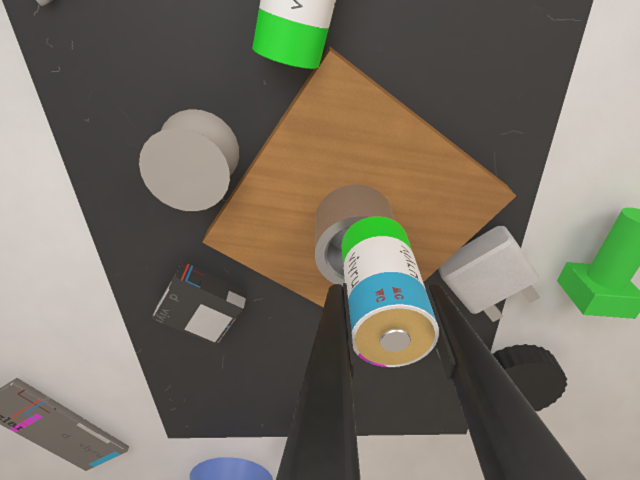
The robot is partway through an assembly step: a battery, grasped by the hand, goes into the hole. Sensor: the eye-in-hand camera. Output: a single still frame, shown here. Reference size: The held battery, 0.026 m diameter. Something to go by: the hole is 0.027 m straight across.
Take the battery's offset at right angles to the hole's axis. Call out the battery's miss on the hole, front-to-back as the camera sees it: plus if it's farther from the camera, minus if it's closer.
-9 mm
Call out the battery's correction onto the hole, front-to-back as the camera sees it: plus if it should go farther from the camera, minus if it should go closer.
+9 mm
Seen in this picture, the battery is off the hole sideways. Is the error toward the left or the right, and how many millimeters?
Toward the right, 7 mm
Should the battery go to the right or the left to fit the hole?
It should go to the left.
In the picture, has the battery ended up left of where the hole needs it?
No
